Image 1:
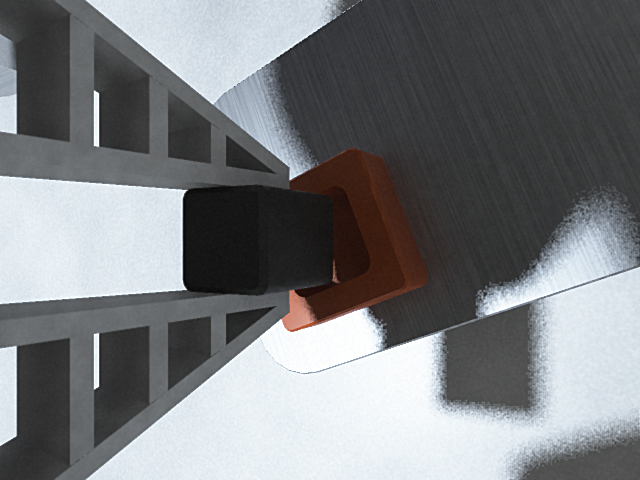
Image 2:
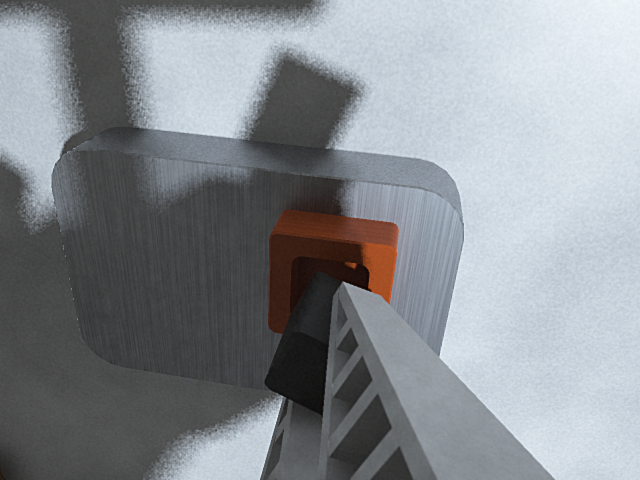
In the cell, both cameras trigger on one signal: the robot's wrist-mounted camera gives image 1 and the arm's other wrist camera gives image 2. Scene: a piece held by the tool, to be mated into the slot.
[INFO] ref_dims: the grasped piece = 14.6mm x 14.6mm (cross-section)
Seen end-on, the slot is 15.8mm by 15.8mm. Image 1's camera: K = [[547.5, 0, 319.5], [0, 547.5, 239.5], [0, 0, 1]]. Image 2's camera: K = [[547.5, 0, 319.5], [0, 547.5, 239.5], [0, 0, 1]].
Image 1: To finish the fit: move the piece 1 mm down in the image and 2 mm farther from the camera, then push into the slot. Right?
No. That move goes the wrong way. Turn the piece 22.0° counterclockwise, as seen from its back end. Shift the piece 1 mm down in the image and 2 mm closer to the camera. Then slide it straight in.
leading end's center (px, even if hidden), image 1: (296, 239)
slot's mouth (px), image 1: (319, 242)
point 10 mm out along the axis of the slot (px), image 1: (287, 243)
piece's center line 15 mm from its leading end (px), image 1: (243, 240)
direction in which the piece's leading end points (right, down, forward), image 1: [0.47, 0.00, 0.88]
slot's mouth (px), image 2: (328, 293)
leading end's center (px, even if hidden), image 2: (334, 310)
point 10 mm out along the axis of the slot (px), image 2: (320, 322)
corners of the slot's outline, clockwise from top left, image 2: (291, 254), (370, 265), (363, 329), (289, 318)
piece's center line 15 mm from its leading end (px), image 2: (321, 359)
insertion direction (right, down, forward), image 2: [0.16, -0.47, 0.87]
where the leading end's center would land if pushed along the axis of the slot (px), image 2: (336, 299)
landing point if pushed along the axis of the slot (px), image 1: (308, 239)
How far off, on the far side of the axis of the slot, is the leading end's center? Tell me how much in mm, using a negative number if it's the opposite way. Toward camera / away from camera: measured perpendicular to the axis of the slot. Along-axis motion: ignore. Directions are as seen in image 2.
1
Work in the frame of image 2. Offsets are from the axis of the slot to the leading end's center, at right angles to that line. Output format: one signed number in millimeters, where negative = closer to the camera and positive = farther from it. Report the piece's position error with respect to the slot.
1
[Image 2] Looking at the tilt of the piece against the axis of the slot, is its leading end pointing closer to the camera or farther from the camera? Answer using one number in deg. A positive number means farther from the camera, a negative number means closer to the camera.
0.4
